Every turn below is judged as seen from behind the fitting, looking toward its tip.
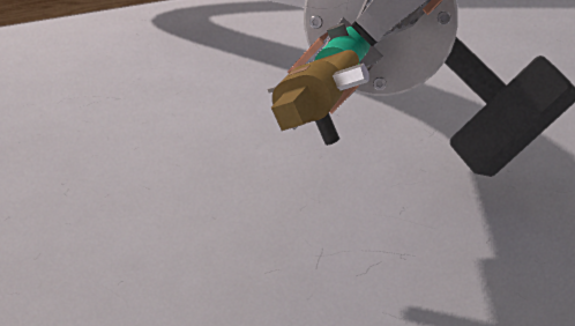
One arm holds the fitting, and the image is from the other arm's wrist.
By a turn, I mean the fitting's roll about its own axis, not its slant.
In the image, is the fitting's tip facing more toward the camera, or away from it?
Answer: toward
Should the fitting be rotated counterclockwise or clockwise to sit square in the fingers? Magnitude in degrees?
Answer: 25.9° clockwise
